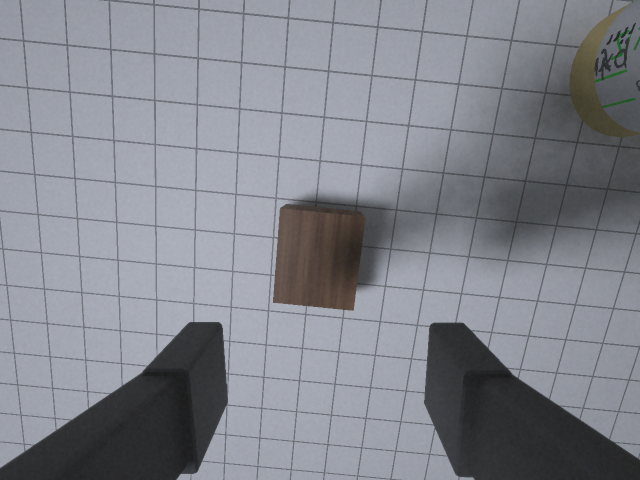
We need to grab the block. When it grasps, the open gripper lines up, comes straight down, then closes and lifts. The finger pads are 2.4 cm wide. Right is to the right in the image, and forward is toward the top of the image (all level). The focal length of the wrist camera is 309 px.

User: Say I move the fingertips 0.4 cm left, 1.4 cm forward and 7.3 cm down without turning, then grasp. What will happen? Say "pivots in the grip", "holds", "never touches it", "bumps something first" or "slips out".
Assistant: holds

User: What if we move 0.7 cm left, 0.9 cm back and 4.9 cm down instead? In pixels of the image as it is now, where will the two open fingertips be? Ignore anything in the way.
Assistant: (246, 317) and (374, 318)

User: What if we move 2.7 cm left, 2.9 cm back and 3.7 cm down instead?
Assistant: (194, 373) and (329, 374)
